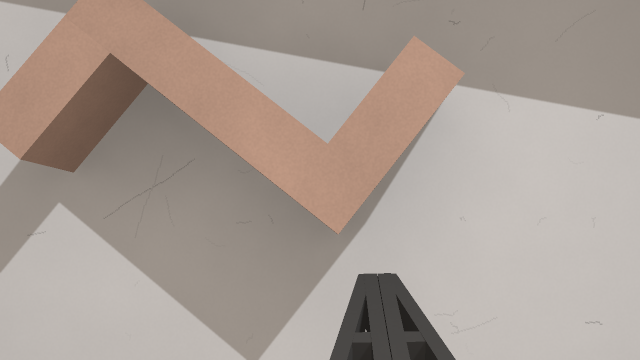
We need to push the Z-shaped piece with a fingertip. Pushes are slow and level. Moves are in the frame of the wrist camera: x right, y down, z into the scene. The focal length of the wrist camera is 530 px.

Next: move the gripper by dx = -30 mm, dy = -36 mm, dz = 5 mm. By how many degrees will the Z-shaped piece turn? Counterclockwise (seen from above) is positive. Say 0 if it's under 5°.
0
